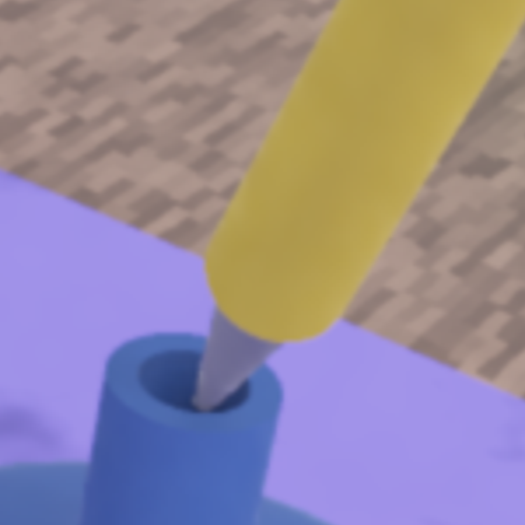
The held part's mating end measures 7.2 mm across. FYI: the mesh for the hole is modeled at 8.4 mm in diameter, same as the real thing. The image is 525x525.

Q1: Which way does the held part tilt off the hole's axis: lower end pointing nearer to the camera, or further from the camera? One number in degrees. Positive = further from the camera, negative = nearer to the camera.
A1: 24

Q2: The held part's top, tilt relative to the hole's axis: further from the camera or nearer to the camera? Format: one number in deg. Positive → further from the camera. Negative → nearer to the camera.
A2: -24

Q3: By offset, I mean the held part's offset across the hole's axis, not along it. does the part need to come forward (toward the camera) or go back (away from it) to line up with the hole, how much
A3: back, 3.3 mm

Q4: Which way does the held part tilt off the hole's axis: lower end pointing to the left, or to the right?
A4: left

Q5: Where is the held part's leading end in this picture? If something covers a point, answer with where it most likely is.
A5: (204, 402)

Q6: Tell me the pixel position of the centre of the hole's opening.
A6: (194, 381)

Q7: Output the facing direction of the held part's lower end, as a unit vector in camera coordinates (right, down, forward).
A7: [-0.31, 0.47, 0.83]

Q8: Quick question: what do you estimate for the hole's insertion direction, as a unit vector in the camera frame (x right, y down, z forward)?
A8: [-0.17, 0.81, 0.56]
